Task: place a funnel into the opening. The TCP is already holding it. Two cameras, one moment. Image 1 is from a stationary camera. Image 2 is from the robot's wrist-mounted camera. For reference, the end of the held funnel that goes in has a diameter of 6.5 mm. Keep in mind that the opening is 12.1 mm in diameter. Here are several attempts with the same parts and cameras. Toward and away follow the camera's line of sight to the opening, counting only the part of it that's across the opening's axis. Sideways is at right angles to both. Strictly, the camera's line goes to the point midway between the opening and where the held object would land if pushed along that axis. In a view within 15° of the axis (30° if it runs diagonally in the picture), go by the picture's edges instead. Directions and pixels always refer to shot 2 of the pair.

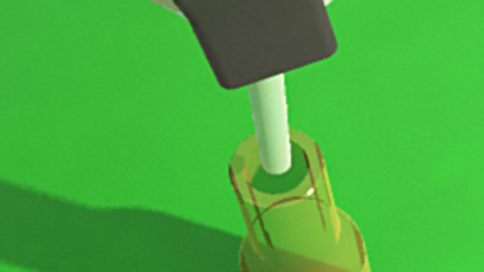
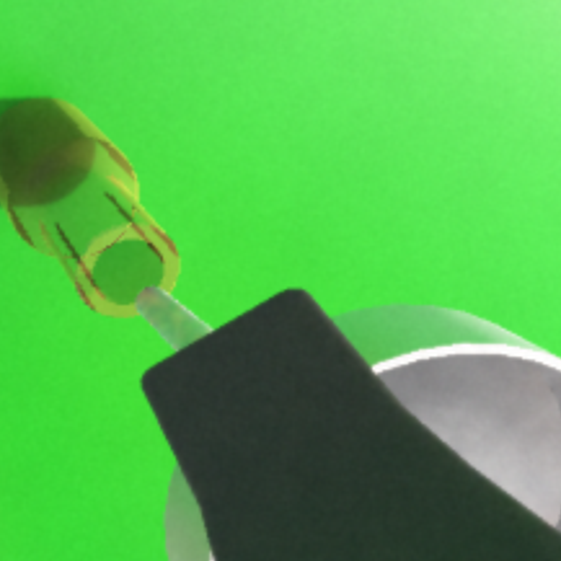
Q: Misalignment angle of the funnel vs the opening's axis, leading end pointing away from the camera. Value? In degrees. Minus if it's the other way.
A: 4
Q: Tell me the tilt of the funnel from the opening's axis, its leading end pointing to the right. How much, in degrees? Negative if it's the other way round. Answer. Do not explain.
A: -6
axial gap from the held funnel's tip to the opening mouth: 6 mm

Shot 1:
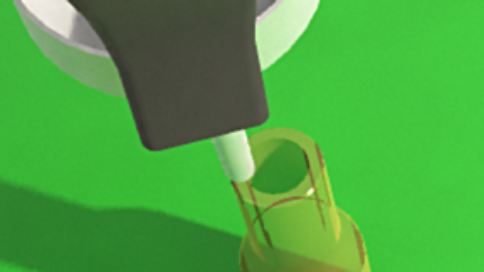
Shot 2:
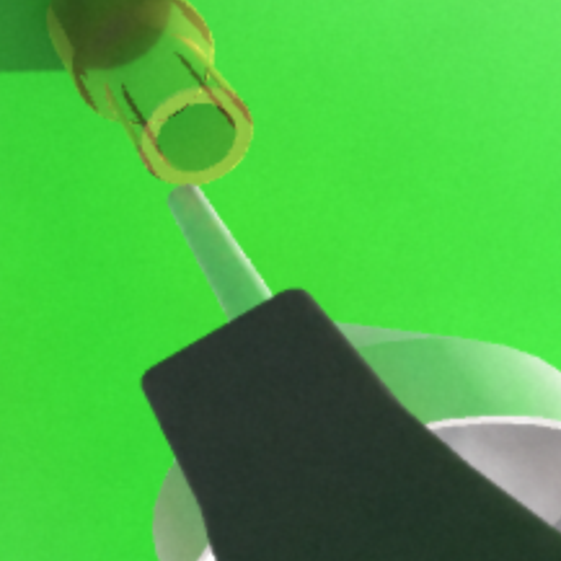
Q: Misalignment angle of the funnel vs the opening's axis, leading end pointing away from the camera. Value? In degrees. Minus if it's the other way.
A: -4
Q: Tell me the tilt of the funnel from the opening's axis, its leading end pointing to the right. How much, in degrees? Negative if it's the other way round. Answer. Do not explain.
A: 0
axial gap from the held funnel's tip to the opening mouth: 7 mm

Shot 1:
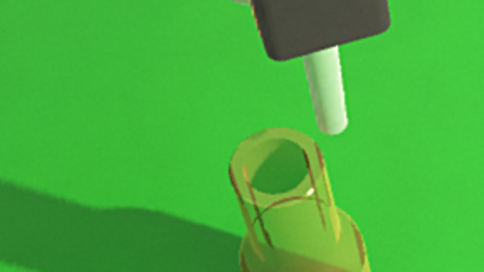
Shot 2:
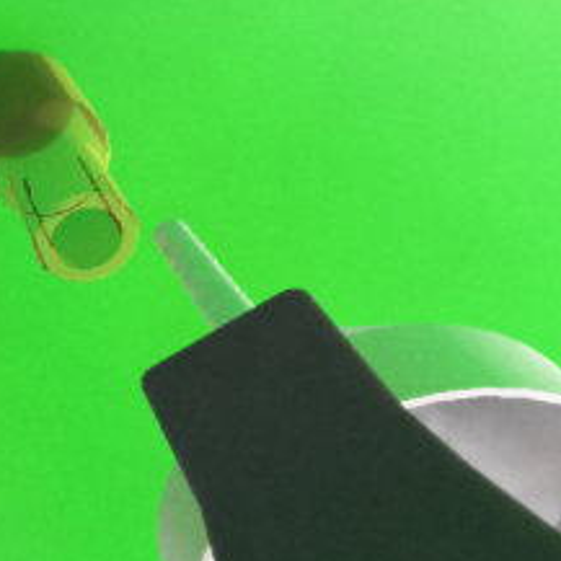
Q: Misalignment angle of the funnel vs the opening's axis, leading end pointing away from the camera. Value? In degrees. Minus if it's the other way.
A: 0
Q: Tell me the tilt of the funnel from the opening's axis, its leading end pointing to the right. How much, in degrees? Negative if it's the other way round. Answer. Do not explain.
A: -2
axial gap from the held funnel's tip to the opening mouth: 10 mm

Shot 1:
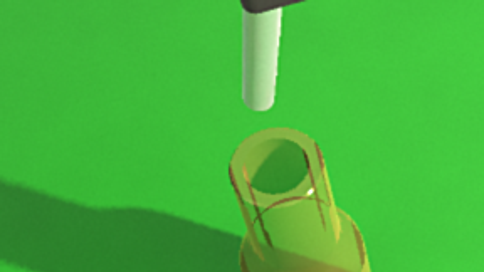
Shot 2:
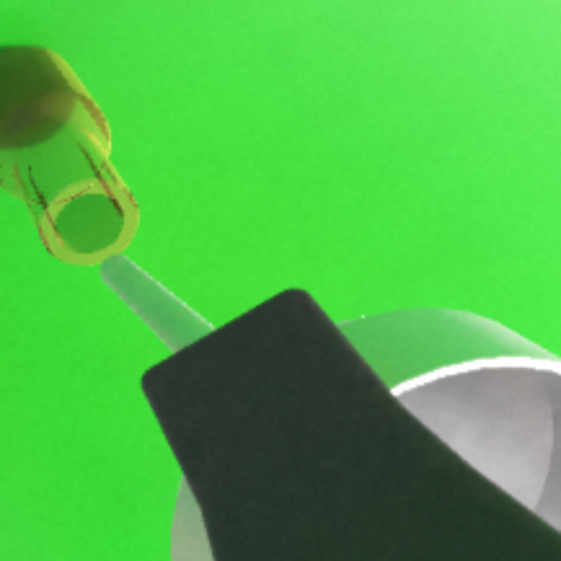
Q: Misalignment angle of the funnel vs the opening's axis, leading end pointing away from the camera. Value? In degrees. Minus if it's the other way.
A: 1
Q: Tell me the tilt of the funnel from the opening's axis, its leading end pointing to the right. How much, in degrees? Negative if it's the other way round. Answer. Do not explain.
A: -11
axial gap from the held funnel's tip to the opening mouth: 18 mm

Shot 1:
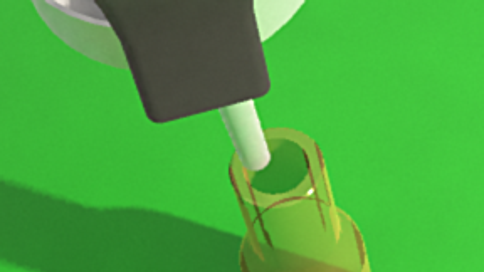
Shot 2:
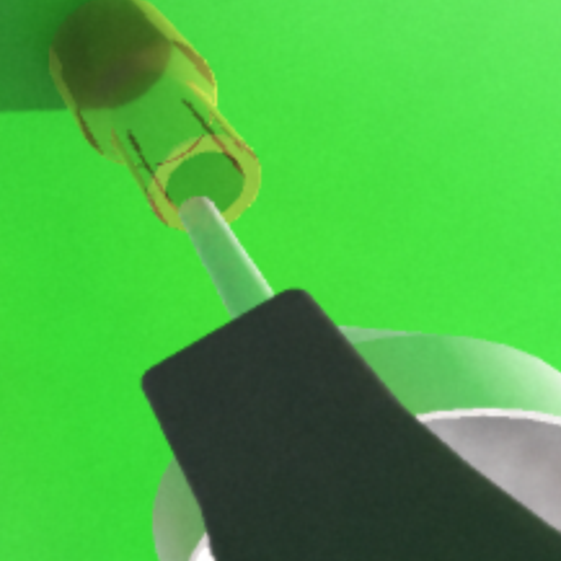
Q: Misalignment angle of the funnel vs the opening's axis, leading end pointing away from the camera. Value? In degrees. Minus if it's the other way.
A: -1
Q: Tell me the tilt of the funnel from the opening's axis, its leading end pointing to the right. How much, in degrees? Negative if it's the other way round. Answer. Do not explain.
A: 2
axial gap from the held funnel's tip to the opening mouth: 4 mm

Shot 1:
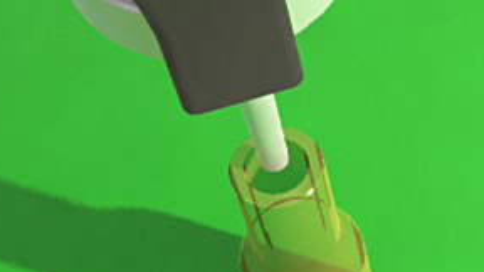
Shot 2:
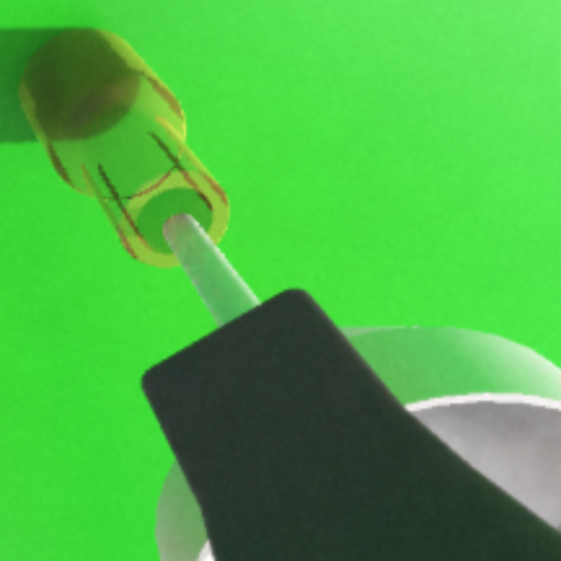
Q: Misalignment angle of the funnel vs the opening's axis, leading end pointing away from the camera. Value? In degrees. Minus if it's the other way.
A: 0
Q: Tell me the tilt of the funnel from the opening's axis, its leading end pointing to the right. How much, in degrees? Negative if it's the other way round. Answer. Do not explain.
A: 0
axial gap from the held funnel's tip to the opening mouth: 2 mm
